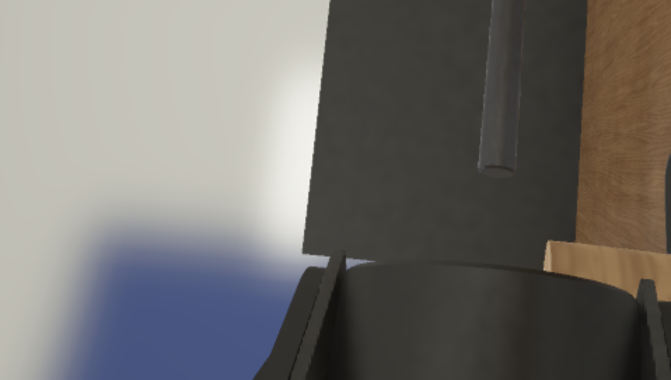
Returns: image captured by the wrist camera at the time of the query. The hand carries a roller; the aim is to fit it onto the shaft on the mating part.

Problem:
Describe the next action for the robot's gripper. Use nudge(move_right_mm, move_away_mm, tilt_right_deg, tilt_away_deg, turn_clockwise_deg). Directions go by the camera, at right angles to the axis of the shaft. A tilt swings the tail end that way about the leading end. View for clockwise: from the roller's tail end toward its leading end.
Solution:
nudge(0.0, 0.0, 0, 0, 0)
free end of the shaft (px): x=496, y=173
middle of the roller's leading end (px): x=488, y=288
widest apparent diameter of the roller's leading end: 296 px
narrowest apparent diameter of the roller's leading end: 43 px
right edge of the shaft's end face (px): x=513, y=174
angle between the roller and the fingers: 32°
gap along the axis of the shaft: 20.8 mm
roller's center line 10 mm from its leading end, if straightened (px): x=484, y=350
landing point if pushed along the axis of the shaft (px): x=496, y=173
